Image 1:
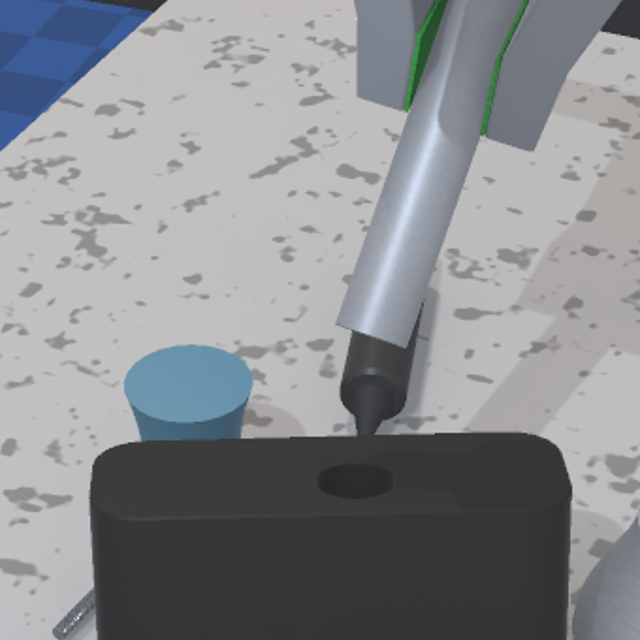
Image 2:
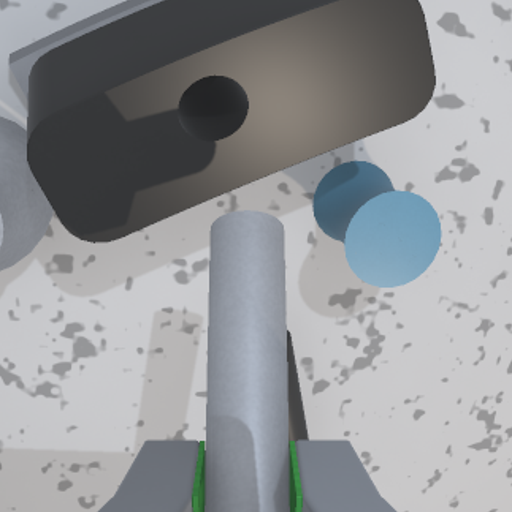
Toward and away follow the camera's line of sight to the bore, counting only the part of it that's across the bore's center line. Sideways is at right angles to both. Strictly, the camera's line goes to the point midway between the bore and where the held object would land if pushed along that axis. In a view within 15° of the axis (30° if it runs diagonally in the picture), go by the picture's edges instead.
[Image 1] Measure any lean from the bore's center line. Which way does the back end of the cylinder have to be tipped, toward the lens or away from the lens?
Toward the lens
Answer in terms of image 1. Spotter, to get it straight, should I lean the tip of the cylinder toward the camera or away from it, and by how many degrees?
Away from the camera, 24°
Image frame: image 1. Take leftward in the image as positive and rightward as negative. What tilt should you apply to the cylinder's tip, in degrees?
-19°
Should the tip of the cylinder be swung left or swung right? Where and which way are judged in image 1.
It should be swung right.
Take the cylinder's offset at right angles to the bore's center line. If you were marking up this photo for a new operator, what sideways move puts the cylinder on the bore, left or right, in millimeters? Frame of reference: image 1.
Left, 2.8 mm
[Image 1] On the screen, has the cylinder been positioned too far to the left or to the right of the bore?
It has been positioned too far to the right.
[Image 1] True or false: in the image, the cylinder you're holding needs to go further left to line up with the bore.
True
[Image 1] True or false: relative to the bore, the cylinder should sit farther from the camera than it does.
False
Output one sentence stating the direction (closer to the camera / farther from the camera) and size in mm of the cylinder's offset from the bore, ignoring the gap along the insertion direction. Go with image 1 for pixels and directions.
The cylinder is 15.5 mm farther from the camera.
